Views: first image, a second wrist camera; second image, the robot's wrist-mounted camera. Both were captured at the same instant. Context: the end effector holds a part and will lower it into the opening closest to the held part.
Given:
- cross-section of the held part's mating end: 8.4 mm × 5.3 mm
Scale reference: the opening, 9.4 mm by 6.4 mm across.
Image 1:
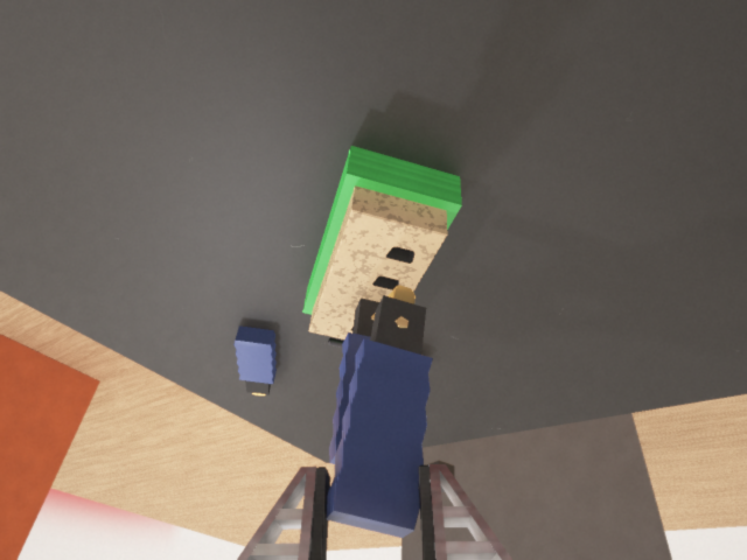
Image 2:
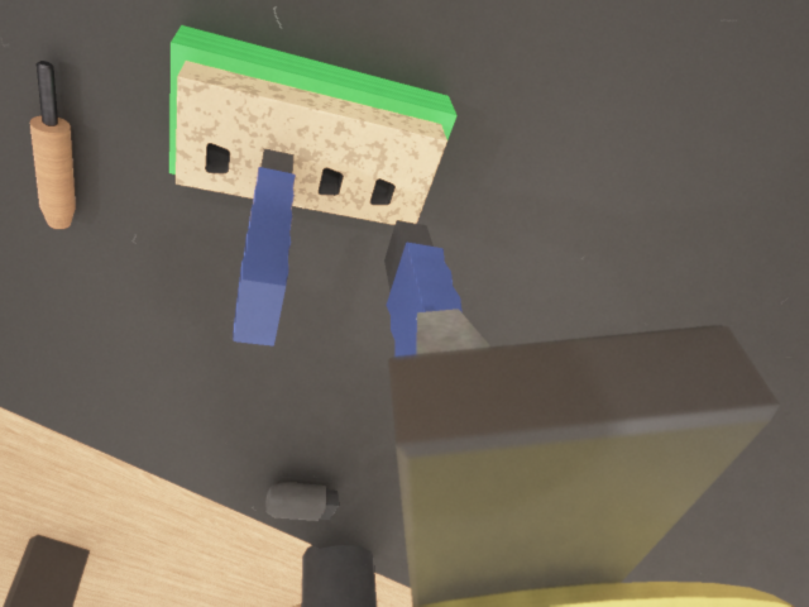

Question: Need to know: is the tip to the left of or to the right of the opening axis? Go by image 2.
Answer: Right
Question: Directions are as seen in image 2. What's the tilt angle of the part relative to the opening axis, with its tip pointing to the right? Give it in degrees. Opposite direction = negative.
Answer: -2
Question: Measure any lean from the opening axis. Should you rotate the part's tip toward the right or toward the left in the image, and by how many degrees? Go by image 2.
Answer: Toward the right, 2°
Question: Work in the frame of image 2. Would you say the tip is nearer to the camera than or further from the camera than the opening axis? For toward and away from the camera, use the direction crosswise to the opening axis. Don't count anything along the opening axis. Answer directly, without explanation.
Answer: Further
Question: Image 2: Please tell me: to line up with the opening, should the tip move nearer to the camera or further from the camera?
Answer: Nearer
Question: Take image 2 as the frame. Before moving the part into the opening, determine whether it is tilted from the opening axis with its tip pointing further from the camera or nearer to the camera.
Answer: Further
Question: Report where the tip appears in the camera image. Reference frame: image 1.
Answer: (403, 290)
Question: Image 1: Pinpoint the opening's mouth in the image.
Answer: (401, 254)
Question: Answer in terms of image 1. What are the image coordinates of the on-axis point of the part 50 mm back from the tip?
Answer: (379, 453)
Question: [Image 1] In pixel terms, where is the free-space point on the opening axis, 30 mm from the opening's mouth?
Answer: (397, 331)
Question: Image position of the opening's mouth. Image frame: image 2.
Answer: (382, 193)
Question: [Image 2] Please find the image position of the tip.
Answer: (401, 229)
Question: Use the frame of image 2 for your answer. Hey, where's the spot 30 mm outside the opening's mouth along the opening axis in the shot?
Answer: (392, 254)
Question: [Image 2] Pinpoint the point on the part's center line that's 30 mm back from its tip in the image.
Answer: (417, 294)
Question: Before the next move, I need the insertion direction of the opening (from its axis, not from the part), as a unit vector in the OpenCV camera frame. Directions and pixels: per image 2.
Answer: [-0.11, -0.68, 0.72]
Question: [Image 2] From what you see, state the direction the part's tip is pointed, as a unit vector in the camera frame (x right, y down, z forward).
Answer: [-0.13, -0.62, 0.77]
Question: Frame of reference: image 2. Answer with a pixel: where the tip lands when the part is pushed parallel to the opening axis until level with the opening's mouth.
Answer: (395, 195)
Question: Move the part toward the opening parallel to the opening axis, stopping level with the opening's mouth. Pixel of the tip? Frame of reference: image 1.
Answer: (405, 247)
